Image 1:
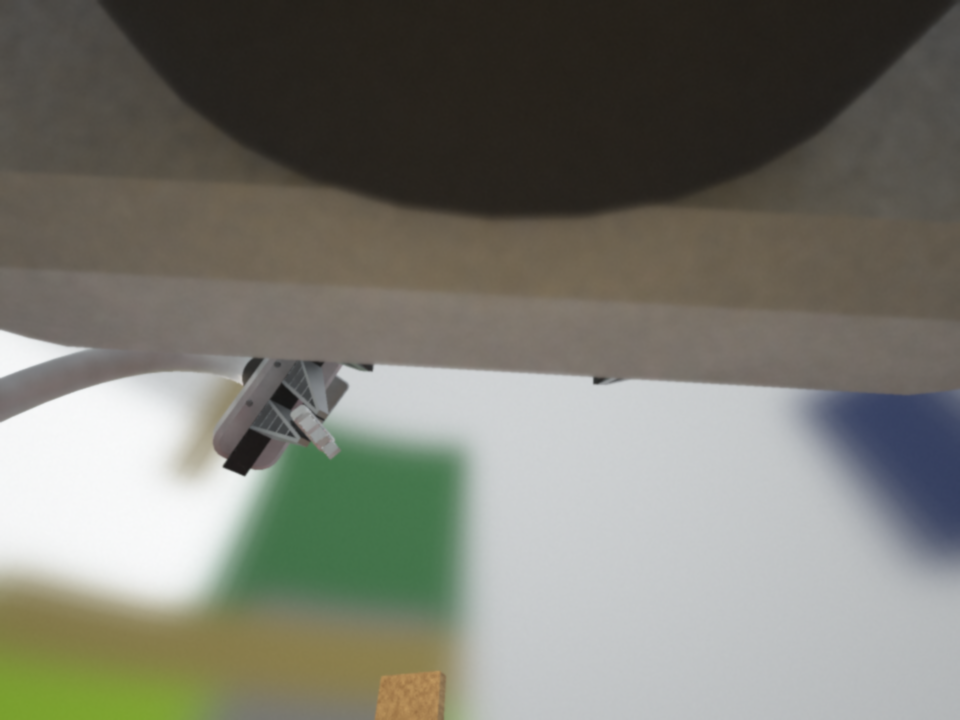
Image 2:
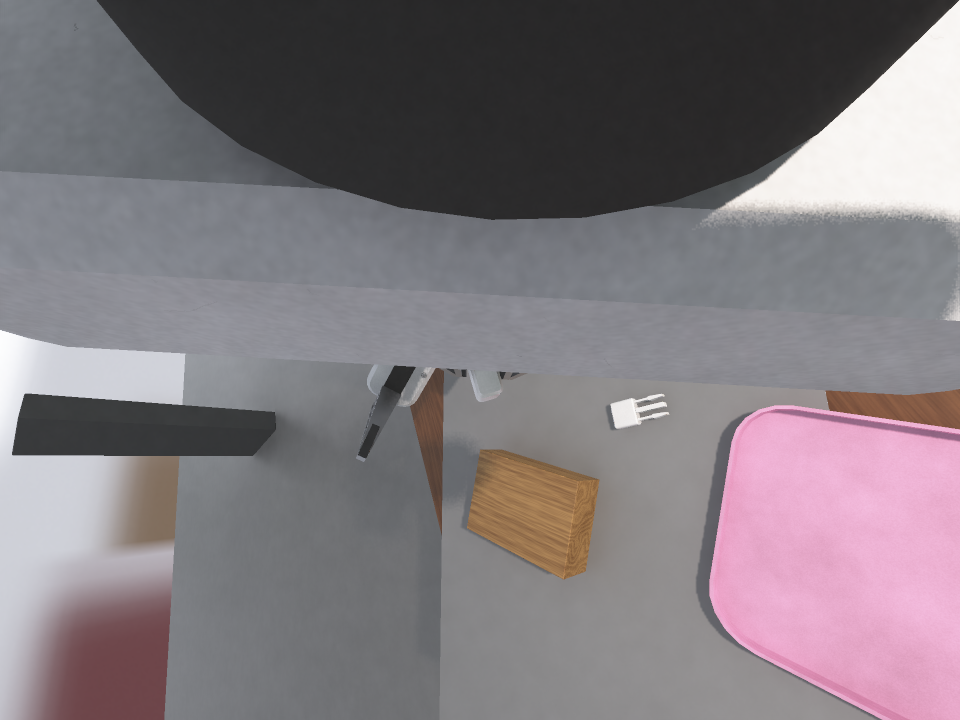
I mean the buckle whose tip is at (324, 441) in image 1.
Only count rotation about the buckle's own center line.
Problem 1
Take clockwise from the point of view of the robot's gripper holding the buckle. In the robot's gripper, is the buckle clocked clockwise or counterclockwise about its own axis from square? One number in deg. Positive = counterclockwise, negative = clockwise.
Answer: 20
